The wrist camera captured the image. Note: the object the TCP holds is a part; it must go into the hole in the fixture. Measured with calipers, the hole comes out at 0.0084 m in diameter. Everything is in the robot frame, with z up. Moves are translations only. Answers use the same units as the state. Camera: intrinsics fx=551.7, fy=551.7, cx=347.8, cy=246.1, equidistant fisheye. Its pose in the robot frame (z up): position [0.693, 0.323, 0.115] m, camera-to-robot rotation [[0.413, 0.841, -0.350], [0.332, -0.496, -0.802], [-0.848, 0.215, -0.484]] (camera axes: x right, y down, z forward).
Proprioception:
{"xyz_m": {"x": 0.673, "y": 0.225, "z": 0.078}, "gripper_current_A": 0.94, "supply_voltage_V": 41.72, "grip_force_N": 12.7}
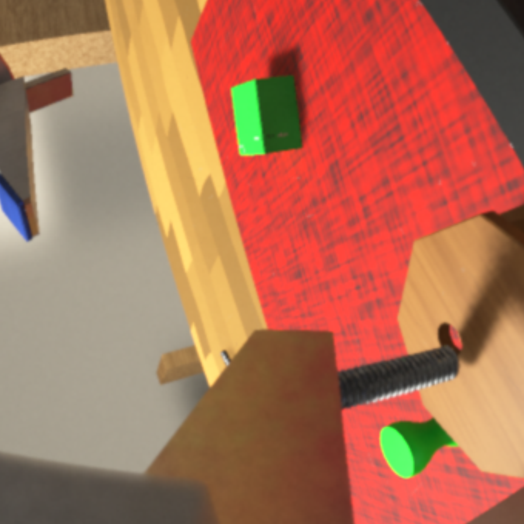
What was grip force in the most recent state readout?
12.7 N
